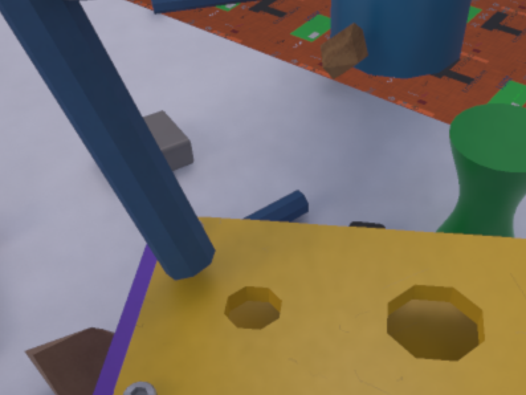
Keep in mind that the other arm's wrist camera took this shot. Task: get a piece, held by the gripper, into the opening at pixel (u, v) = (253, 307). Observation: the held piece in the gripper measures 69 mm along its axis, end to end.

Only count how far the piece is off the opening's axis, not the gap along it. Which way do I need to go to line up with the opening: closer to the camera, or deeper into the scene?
Closer to the camera.
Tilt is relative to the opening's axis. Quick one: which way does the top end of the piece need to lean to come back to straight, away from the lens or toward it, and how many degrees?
Toward the lens, 12°
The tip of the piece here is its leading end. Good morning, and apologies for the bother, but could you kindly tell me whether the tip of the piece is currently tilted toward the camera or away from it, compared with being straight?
Toward
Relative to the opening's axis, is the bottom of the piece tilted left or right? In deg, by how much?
right, 18°
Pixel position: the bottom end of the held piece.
[190, 262]
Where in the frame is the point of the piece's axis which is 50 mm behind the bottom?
[44, 14]
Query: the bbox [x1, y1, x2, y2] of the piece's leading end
[166, 244, 215, 279]
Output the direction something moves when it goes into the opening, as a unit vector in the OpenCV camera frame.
[0.00, 0.59, 0.81]
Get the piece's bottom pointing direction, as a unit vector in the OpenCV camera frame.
[0.33, 0.67, 0.67]
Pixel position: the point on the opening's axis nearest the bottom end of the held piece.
[251, 292]
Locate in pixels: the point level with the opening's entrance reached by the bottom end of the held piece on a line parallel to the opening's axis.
[193, 276]
